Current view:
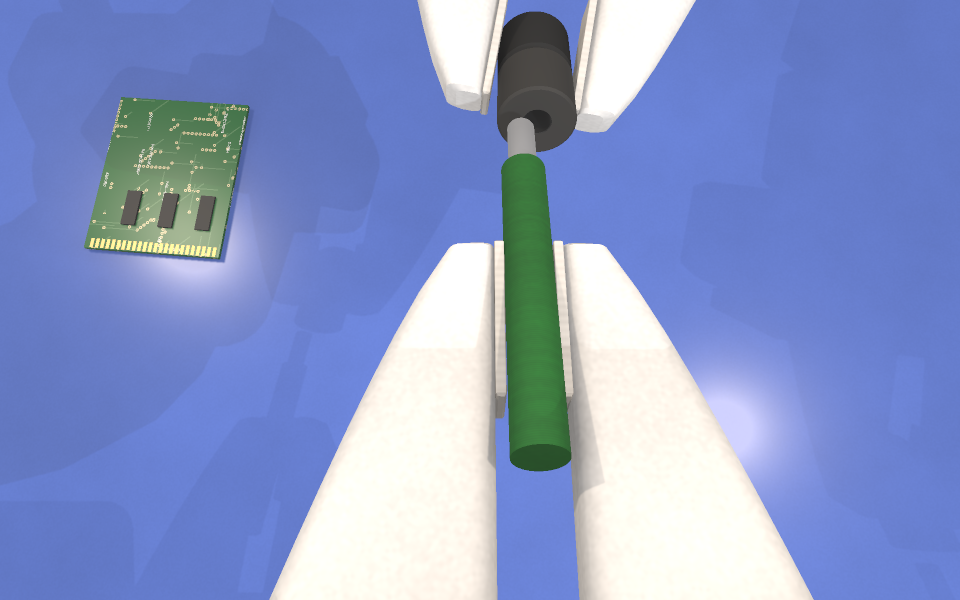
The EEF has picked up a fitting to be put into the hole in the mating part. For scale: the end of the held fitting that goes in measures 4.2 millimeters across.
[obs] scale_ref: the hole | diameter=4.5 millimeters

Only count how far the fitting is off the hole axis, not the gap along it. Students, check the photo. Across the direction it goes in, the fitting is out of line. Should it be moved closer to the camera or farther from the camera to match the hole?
Farther

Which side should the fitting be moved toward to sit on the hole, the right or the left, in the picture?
right
